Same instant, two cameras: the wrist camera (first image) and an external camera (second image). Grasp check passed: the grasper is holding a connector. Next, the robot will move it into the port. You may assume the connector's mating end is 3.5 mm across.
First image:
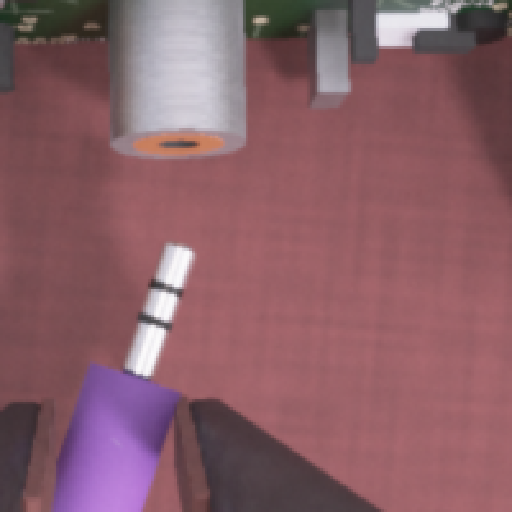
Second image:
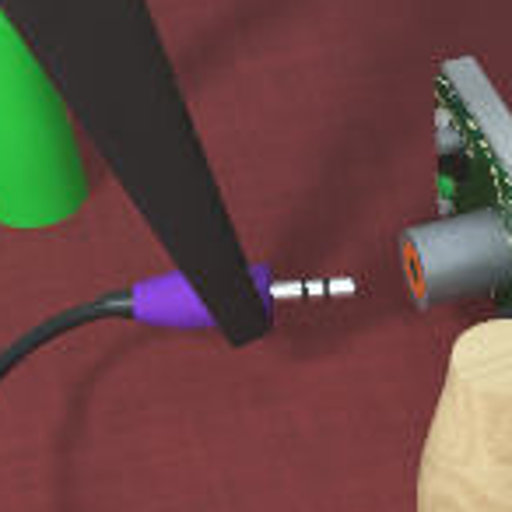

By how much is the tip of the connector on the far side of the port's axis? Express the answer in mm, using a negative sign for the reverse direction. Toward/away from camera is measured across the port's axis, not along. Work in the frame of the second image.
0
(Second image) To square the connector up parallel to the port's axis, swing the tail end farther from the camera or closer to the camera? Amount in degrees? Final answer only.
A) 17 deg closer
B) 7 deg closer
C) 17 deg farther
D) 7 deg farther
A
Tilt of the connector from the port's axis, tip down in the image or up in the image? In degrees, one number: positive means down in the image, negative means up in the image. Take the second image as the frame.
+11
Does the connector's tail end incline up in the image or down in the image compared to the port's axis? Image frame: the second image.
Up
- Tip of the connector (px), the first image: [181, 244]
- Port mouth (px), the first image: [178, 144]
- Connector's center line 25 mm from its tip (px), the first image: [100, 481]
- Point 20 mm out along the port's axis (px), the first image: [182, 342]
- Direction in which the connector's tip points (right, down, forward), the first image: [0.32, -0.95, 0.02]
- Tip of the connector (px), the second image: [355, 287]
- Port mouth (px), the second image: [413, 270]
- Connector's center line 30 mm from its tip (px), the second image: [173, 300]
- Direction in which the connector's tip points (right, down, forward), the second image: [1.00, -0.07, -0.06]
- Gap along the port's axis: 10 mm
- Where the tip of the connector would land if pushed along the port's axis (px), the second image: [414, 271]
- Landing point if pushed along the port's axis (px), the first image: [179, 144]
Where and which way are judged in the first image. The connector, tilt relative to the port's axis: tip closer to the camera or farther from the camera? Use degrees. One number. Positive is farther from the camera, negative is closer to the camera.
-2
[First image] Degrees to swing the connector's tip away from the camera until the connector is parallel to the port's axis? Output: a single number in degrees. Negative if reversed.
+2
